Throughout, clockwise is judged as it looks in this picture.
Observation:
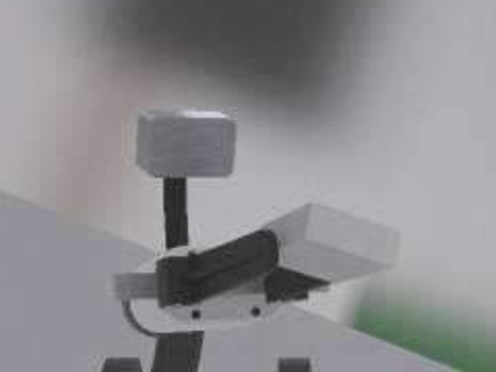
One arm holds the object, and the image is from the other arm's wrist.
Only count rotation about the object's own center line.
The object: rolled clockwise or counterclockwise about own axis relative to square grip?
Clockwise
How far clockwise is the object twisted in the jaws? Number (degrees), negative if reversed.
18
